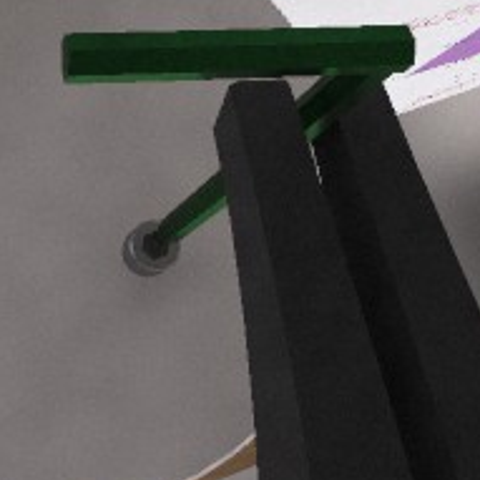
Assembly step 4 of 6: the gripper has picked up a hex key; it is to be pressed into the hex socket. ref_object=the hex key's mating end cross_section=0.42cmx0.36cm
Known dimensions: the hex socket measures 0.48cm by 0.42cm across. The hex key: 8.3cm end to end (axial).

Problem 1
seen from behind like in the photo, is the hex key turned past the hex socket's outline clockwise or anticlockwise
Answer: clockwise
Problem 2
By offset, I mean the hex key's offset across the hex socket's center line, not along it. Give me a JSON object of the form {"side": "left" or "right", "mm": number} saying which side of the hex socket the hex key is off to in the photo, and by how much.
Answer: {"side": "right", "mm": 1}
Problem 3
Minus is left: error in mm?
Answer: 1 mm
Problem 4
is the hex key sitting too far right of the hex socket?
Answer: yes
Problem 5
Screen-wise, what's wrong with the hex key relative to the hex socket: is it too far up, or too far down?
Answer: It's too far up on the screen.
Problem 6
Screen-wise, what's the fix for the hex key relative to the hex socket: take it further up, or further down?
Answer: Take it further down on the screen.
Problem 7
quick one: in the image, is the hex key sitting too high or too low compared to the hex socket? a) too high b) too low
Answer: a
